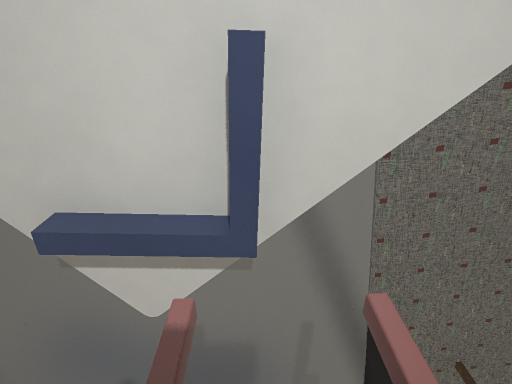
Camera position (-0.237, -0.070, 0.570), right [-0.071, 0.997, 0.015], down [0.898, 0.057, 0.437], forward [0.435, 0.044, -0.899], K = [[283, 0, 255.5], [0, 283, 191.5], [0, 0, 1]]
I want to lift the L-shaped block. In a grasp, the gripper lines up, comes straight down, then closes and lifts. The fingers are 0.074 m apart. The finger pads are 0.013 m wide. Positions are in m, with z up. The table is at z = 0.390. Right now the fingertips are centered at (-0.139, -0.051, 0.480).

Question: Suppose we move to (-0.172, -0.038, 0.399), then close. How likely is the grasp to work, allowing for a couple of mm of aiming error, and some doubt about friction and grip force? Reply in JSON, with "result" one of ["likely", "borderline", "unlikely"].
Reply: {"result": "unlikely"}

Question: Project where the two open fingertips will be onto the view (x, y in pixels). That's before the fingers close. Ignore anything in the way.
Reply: (236, 171) and (350, 169)

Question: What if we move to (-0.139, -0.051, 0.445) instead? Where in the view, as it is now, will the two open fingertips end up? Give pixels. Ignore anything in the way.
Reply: (207, 257) and (341, 253)

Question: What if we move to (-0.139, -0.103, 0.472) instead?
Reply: (83, 290) and (245, 285)

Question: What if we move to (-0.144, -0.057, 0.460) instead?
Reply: (190, 267) and (340, 264)

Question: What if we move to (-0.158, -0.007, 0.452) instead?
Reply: (290, 239) and (436, 236)
